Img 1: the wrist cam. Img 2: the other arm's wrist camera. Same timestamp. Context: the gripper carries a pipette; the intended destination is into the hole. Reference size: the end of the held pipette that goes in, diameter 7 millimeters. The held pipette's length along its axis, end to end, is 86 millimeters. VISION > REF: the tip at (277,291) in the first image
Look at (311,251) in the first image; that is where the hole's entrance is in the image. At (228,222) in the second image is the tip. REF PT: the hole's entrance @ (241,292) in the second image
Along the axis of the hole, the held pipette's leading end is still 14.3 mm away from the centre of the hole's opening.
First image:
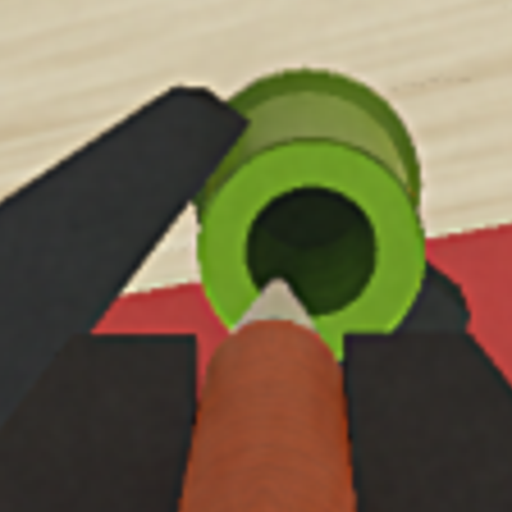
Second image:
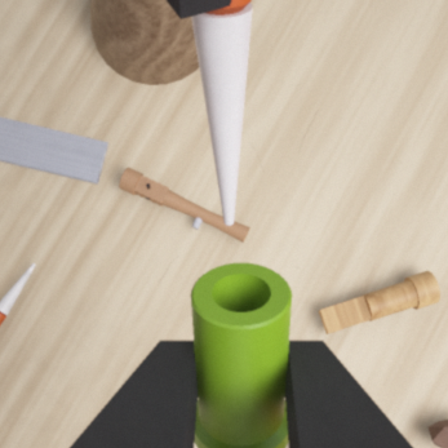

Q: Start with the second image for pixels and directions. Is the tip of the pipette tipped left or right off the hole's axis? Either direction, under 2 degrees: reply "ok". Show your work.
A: Tip at (228,222)
20 mm back along its center line: (223,81)
If it were straight, that would be at (226,82)
The difference has a component of 2.7 px left
At about 8.34 px/mm, that's 2.7 / 8.34 = 0.3 mm
Its tail end leans asin(0.3 / 20) = 1° that way, so its tip points right
Final answer: ok
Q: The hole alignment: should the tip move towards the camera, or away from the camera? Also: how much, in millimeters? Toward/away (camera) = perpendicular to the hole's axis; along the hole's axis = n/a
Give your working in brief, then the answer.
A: Tip at (228,222), hole at (241,292)
Gap along the axis ≈ 14.3 mm
Pushed straight in, it lands at (230,299)
Its miss has a component of 6.3 px towards the camera
Scale that way ≈ 4.17 px/mm
Offset = 6.3 / 4.17 = 1.5 mm
Final answer: 1.5 mm away
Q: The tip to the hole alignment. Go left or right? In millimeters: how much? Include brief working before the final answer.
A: Tip at (228,222), hole at (241,292)
Gap along the axis ≈ 14.3 mm
Pushed straight in, it lands at (230,299)
Its miss has a component of 11.4 px left
Scale that way ≈ 6.37 px/mm
Offset = 11.4 / 6.37 = 1.8 mm
Final answer: 1.8 mm right
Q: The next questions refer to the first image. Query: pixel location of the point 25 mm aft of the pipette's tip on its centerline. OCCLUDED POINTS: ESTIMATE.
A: (274,370)
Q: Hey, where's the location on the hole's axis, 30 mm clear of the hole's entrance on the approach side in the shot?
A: (317,341)
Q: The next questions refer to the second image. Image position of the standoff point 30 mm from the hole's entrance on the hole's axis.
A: (241,110)
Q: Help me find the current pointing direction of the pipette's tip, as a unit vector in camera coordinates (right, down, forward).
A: [0.02, 0.71, 0.70]
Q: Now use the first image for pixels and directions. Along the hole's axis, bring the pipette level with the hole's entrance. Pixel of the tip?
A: (277,253)
